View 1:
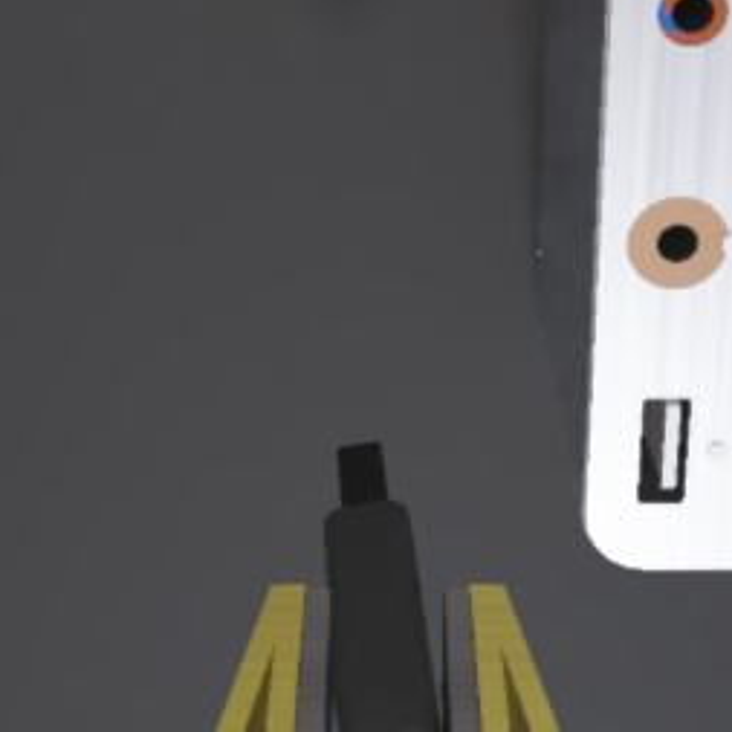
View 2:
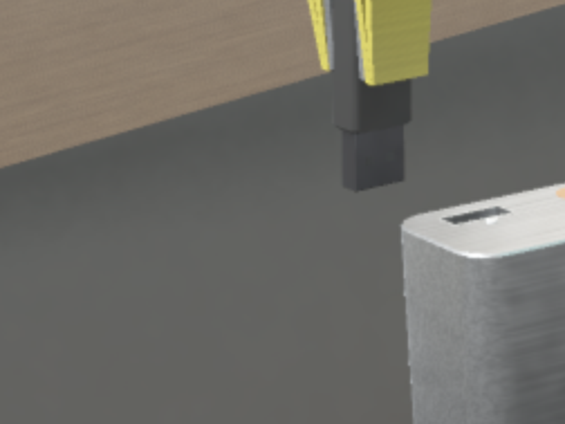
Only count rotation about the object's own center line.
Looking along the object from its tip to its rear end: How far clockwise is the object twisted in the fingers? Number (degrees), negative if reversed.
7
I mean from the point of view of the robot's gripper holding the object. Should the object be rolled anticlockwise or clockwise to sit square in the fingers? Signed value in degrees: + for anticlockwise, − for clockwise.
-7
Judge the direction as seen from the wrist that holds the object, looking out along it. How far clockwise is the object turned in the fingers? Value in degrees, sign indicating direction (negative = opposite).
-7
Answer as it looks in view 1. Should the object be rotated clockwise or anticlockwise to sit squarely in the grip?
Clockwise
